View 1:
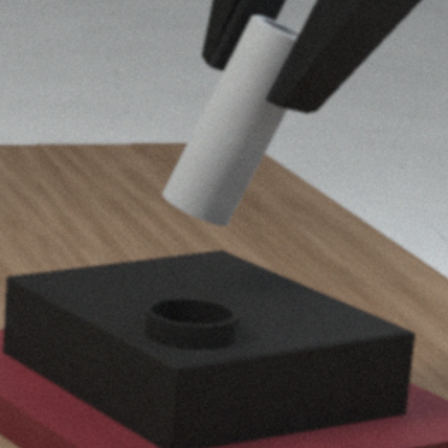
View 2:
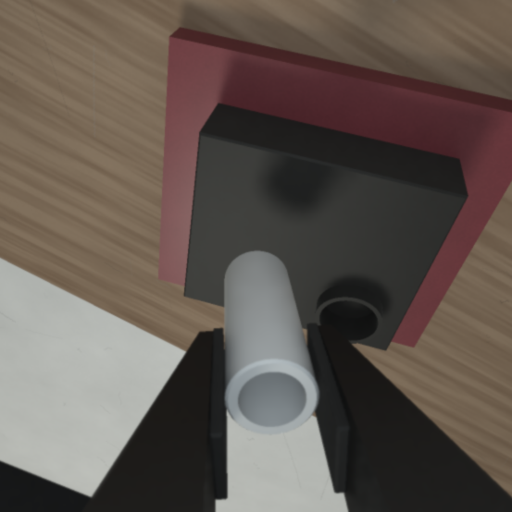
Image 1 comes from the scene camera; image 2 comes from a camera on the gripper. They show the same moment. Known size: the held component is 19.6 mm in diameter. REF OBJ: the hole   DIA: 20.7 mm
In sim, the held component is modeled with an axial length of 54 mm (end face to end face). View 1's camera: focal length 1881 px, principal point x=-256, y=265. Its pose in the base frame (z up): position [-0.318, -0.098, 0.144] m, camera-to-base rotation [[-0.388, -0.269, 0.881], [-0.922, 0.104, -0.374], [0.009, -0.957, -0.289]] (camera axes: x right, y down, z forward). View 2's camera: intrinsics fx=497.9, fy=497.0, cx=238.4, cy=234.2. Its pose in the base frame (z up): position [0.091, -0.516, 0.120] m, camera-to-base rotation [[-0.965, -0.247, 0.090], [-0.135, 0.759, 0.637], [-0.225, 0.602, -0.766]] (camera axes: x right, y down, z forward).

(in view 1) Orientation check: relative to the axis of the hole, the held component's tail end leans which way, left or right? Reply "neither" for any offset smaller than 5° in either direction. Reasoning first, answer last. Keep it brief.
Tip at x=195, y=208
50 mm back along its center line: x=279, y=44
If it were straight, that would be at x=209, y=29
The difference has a component of 71.0 px right
At about 3.85 px/mm, that's 71.0 / 3.85 = 18.4 mm
Its tail end leans asin(18.4 / 50) = 22° that way, so its tip points left
Answer: Right

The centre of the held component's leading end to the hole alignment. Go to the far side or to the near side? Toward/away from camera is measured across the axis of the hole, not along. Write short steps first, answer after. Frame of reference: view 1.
View 1: tip at x=195, y=208, hole at x=192, y=311
View 2: tip at x=256, y=279, hole at x=348, y=321
Let g be the gap along the axis, d the offset away from view 1's camera, and s the offset to the right in view 1
s ≈ -1.3 mm
In view 1 it looks 28.4 mm out along the axis: 0.95 g + 0.3 d = 28.4
In view 2 it looks -9.4 mm out along the axis: 0.73 g - 0.52 d - 0.44 s = -9.4
Solving: g = 16.5 mm, d = 42.4 mm
Answer: Near side
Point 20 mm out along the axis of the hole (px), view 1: x=198, y=237
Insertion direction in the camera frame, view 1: [-0.01, 0.96, 0.29]
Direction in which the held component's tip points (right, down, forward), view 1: [-0.37, 0.87, 0.33]
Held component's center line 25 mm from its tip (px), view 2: x=262, y=323
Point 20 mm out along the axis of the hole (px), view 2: x=344, y=366
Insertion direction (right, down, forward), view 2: [0.23, -0.60, 0.77]
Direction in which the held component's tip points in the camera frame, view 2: [-0.03, -0.38, 0.93]
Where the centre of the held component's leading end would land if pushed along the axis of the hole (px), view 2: x=266, y=246
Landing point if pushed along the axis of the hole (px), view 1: x=190, y=265
